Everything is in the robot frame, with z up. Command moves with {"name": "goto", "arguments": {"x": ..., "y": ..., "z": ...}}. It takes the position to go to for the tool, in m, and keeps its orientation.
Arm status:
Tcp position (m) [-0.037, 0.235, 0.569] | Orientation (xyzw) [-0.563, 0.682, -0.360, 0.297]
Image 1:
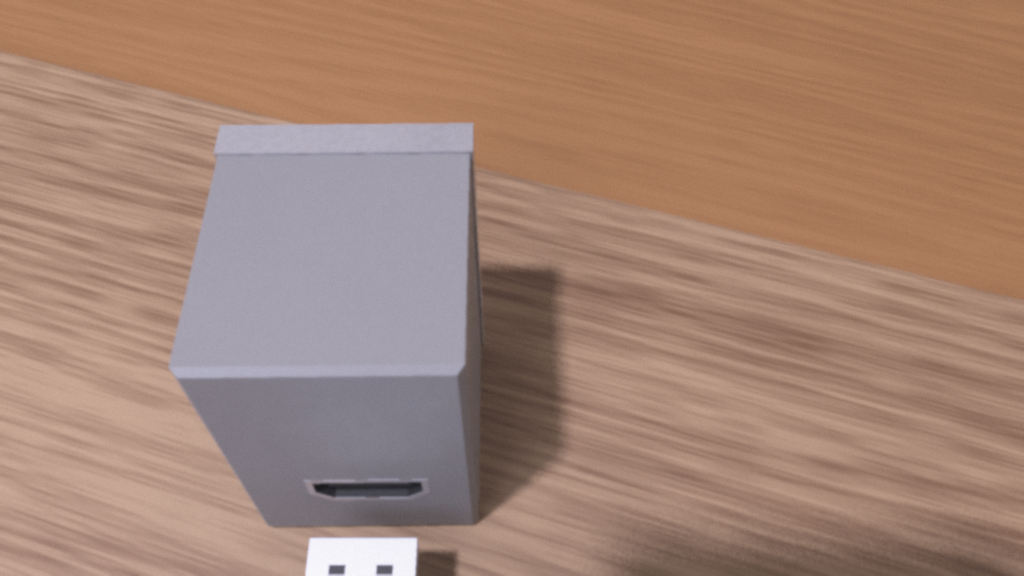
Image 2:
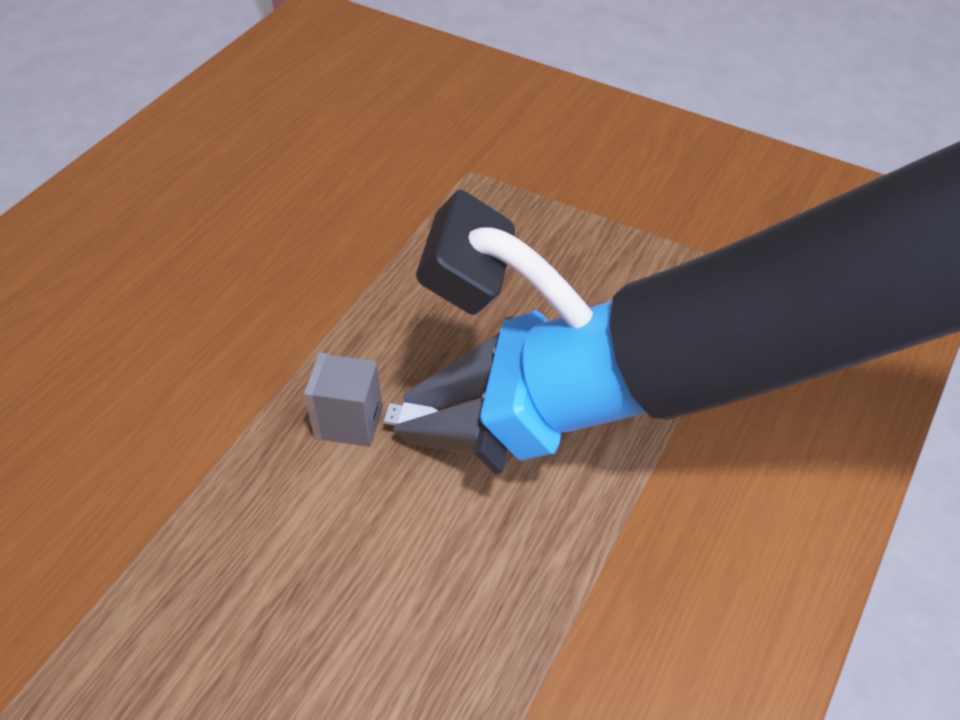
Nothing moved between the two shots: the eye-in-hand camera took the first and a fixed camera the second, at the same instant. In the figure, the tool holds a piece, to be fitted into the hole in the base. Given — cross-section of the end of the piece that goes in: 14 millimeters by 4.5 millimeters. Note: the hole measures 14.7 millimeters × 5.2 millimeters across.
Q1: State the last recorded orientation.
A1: [-0.563, 0.682, -0.360, 0.297]
